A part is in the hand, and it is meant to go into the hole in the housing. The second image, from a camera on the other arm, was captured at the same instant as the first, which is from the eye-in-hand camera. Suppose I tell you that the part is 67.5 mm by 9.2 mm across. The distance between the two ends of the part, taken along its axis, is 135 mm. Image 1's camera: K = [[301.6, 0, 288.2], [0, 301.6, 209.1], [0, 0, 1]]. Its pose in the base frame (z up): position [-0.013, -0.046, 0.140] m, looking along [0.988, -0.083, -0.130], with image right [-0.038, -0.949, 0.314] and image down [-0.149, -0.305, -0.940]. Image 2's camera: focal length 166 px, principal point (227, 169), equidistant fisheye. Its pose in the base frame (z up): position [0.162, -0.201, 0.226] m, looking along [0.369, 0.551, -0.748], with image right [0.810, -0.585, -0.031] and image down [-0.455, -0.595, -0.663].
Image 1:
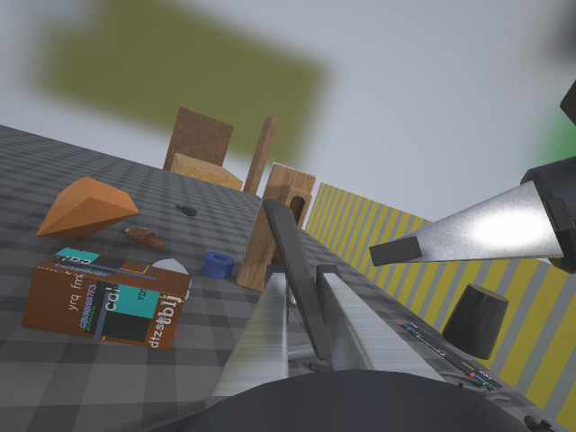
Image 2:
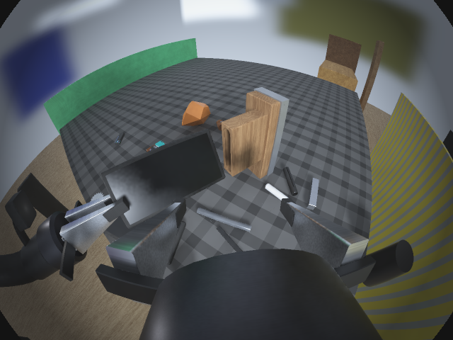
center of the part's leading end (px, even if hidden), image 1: (278, 236)
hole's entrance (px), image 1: (287, 234)
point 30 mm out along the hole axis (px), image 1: (288, 242)
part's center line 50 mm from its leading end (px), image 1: (284, 247)
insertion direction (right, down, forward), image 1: [-0.04, -0.15, 0.99]
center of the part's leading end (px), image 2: (216, 153)
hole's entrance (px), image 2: (227, 152)
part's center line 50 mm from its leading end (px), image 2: (180, 169)
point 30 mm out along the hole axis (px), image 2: (207, 162)
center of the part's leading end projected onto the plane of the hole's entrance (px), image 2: (224, 149)
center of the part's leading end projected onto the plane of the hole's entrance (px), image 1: (278, 233)
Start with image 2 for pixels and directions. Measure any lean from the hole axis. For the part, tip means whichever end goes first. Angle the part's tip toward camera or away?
toward
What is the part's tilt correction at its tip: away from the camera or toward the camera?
The tip needs 6° toward the camera.
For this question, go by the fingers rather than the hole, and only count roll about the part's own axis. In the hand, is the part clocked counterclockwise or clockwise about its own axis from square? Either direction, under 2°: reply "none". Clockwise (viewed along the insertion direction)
counterclockwise
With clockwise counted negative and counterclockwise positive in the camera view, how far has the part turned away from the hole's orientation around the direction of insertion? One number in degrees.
+36°
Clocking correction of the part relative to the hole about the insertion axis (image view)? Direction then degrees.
CW 36 deg
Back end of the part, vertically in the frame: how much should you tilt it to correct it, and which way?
3°, down
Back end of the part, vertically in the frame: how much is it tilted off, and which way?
3°, up
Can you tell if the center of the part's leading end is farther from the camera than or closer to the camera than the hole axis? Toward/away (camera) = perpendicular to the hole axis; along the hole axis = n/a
farther
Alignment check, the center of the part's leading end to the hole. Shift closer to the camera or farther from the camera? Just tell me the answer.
closer
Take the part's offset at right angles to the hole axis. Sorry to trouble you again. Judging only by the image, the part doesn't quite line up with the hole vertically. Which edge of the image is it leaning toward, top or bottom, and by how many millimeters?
Top, 4 mm
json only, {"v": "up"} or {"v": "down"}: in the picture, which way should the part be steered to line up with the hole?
{"v": "down"}
